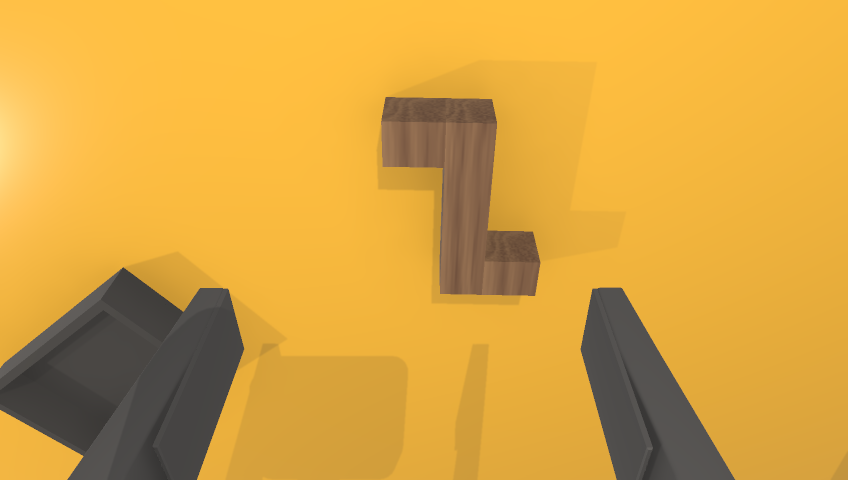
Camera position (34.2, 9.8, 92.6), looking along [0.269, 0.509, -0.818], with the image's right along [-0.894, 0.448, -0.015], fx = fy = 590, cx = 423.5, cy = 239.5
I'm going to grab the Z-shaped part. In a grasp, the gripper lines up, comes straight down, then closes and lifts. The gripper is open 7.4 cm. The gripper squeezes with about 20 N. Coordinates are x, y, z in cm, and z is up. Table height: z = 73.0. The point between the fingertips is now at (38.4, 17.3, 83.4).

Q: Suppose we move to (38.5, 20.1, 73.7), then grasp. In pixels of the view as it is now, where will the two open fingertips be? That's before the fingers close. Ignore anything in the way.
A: (353, 192) and (553, 191)

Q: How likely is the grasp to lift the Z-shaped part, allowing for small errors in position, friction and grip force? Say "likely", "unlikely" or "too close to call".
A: likely

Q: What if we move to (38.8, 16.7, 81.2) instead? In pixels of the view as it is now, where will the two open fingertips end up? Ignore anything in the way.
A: (235, 244) and (544, 243)

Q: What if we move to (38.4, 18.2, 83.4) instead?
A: (261, 345) and (598, 346)
